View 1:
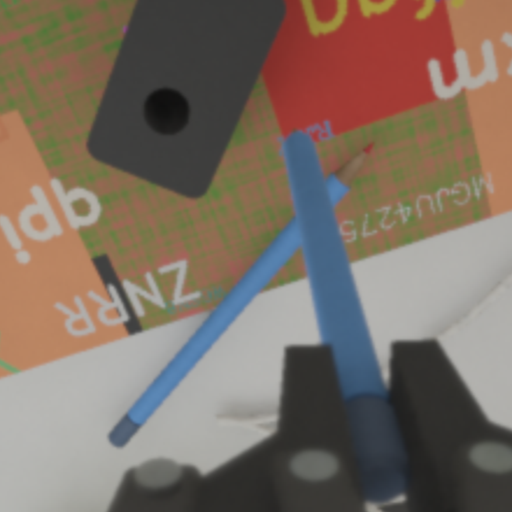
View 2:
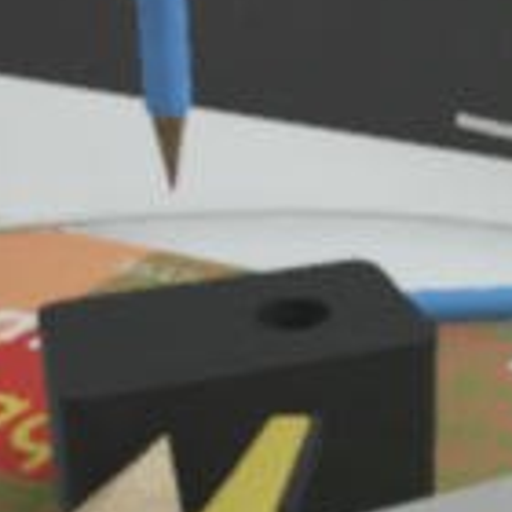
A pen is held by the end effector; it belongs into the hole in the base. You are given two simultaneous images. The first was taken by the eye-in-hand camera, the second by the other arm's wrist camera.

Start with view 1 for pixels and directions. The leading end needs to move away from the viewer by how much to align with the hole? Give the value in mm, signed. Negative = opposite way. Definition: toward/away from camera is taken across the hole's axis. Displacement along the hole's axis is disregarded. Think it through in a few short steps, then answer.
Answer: View 1: leading end at (294, 129), hole at (166, 111)
View 2: leading end at (173, 191), hole at (292, 313)
Let g be the gap along the axis, d the offset away from view 1's camera, and s the offset to the right in view 1
s ≈ 31.5 mm
In view 1 it looks -2.4 mm out along the axis: 0.27 g + 0.93 d - 0.24 s = -2.4
In view 2 it looks 21.1 mm out along the axis: 0.9 g + 0.28 d + 0.32 s = 21.1
Solving: g = 11.6 mm, d = 2.2 mm
Answer: -2.2
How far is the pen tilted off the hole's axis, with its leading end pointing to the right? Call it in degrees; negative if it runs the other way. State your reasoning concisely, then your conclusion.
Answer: Leading end at (294, 129)
50 mm back along its center line: (312, 205)
If it were straight, that would be at (312, 205)
The difference has a component of 0.0 px to the left
At about 5.11 px/mm, that's 0.0 / 5.11 = 0.0 mm
Its back end leans asin(0.0 / 50) = 0° that way
Answer: 0
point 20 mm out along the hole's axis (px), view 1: (162, 135)
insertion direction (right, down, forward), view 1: [-0.02, -0.53, 0.85]
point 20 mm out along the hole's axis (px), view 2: (289, 191)
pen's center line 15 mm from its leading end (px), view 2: (167, 105)
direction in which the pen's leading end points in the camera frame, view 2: [-0.02, 0.93, 0.36]
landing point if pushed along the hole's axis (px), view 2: (177, 255)
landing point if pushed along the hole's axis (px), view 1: (290, 115)
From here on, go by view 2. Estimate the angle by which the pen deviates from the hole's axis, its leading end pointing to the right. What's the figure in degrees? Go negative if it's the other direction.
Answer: 0
